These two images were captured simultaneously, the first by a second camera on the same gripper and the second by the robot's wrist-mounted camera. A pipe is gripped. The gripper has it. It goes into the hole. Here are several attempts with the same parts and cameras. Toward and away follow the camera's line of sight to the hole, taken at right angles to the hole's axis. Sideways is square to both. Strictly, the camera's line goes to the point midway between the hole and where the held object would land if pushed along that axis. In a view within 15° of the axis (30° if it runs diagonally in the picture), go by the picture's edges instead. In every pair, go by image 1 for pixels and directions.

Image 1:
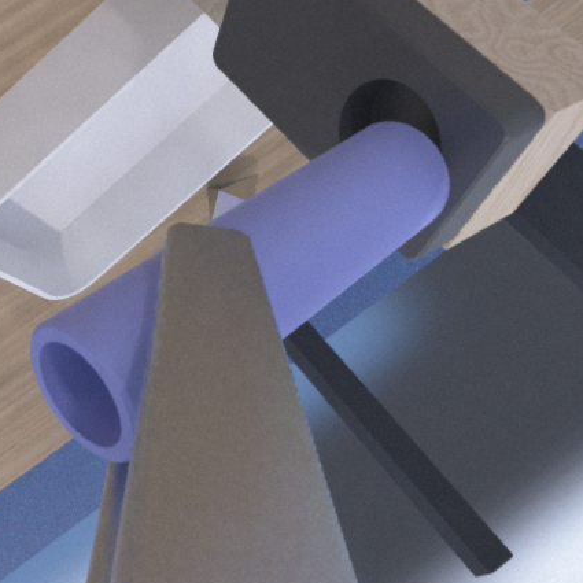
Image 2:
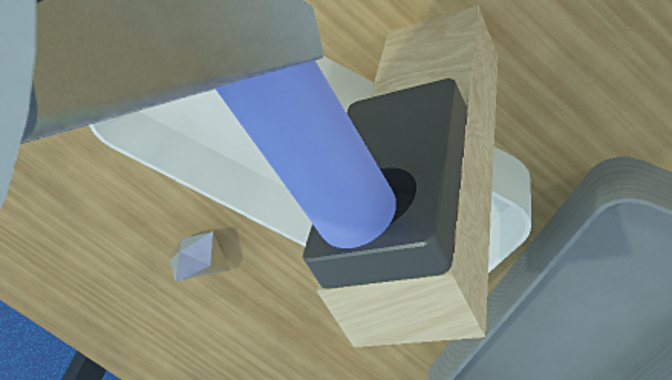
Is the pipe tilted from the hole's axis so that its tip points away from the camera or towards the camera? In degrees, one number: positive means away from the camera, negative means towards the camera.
6
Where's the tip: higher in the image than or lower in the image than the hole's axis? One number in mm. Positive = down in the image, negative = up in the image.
8

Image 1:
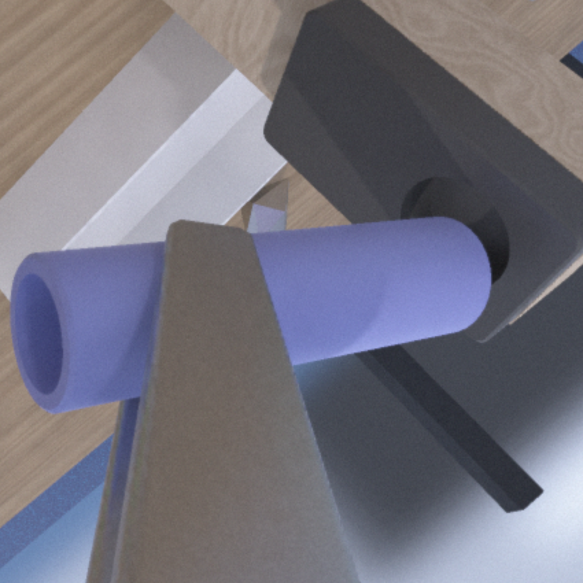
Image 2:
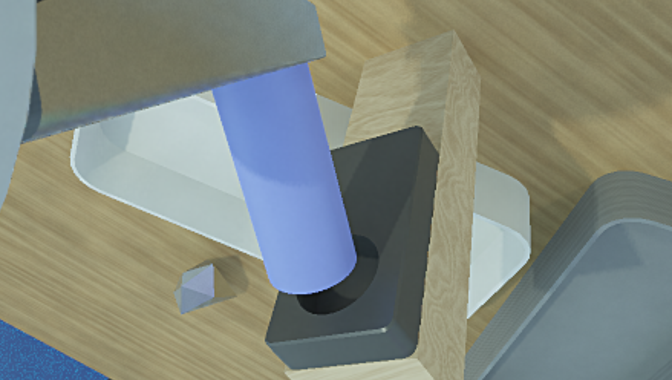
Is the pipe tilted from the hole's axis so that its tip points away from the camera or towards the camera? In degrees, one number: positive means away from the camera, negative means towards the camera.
10
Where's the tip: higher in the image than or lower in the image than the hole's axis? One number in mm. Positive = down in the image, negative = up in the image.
6

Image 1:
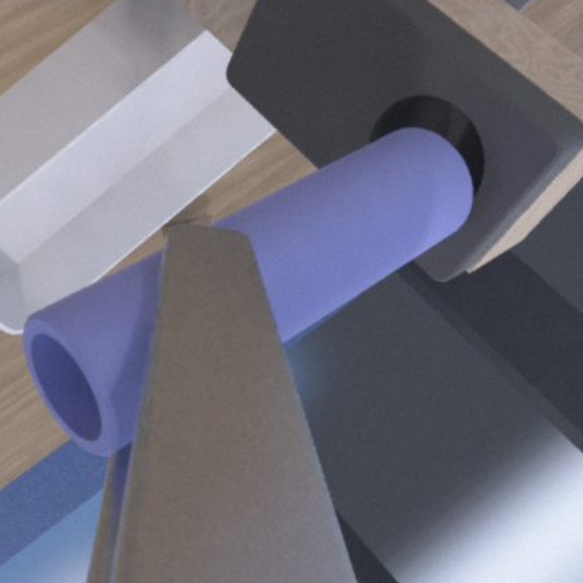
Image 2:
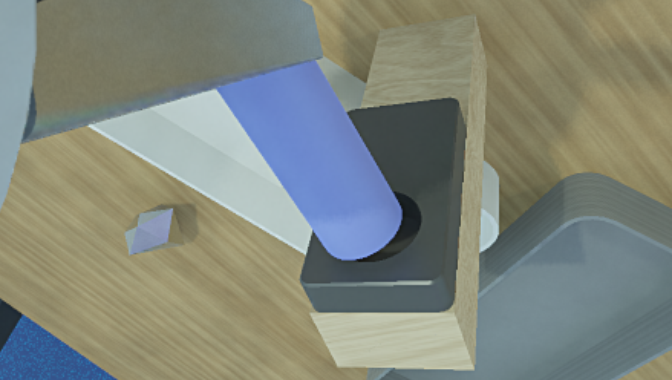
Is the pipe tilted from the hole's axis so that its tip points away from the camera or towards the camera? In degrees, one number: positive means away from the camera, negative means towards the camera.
-7
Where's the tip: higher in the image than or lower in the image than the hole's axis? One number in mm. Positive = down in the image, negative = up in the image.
5

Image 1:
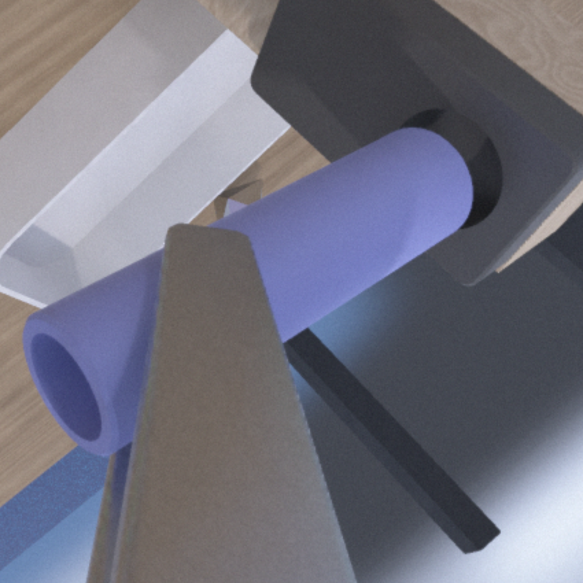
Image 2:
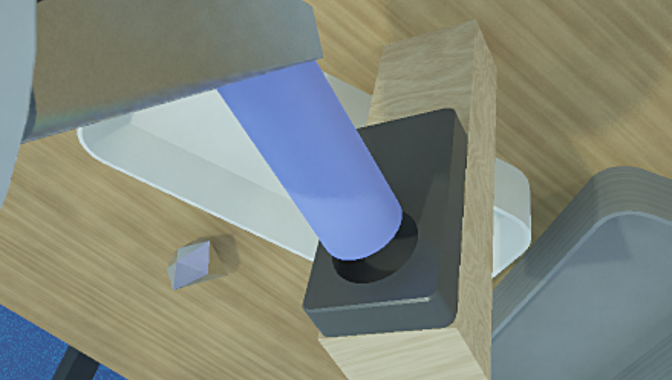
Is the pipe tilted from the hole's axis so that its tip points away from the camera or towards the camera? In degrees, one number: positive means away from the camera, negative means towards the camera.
0
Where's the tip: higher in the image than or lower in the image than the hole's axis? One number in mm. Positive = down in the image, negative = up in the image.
0

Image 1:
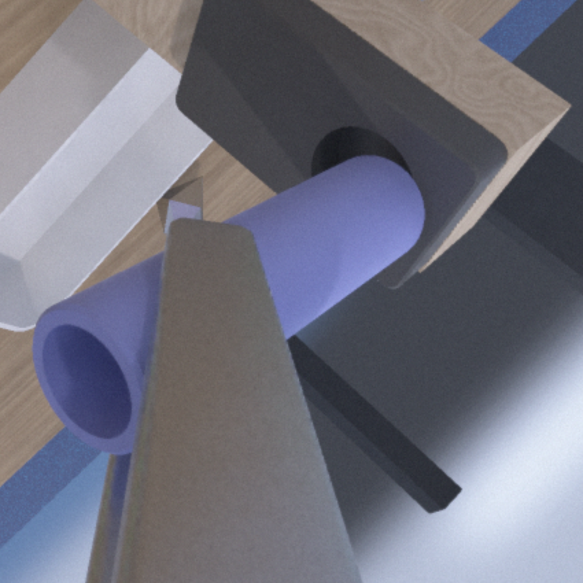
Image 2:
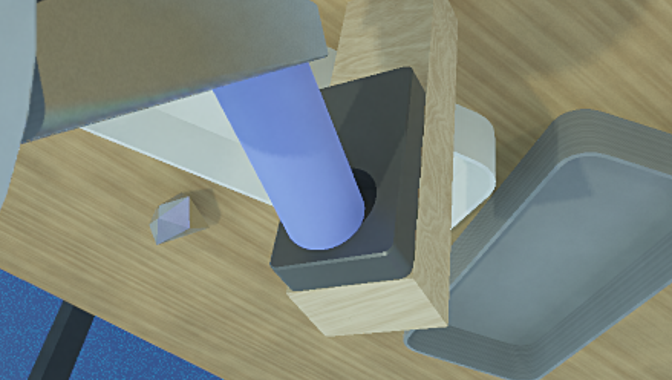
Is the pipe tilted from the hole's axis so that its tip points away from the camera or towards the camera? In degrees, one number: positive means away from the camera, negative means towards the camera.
11
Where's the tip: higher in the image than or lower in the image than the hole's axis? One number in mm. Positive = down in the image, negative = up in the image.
6
